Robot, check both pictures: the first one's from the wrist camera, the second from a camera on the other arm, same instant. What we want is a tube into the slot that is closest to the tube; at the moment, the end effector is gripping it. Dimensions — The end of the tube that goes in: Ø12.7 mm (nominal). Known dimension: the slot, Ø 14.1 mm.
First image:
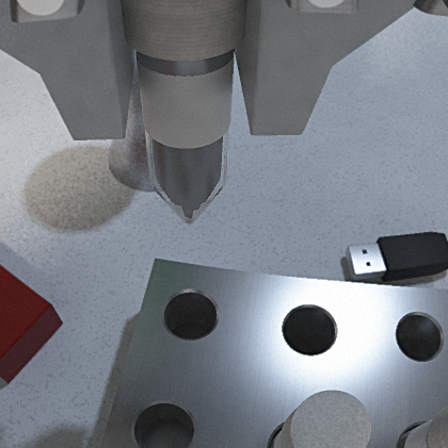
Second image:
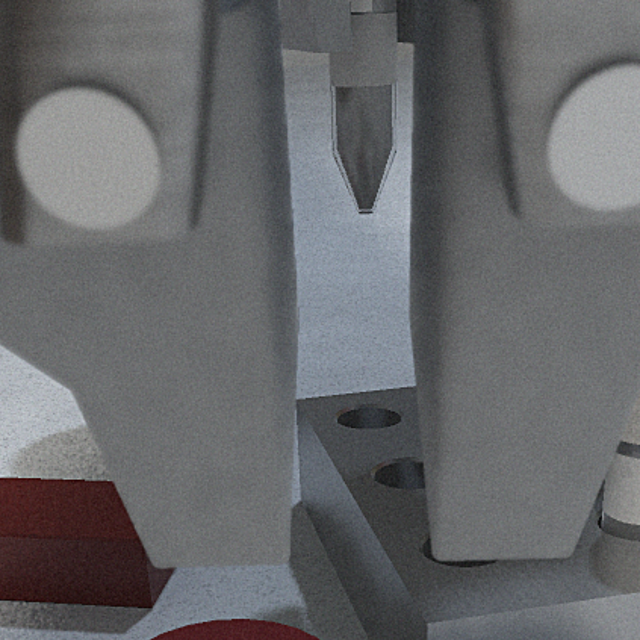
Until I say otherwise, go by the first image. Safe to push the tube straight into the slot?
Yes. It's lined up and straight, so slide it straight in.
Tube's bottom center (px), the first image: (189,217)
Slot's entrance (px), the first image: (190,314)
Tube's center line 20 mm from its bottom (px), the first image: (187,137)
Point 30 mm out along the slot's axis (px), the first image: (189,254)
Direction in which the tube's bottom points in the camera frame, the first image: [0.04, 0.73, 0.68]
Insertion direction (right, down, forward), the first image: [0.04, 0.73, 0.69]
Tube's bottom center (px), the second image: (365,212)
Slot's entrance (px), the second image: (369,416)
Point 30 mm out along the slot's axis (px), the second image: (366,278)
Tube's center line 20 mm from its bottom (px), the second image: (363,104)
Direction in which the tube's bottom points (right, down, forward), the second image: [0.04, 0.87, 0.48]
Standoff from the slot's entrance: 43 mm
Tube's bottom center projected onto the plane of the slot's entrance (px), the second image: (369,416)
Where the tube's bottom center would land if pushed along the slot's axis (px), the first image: (190,314)
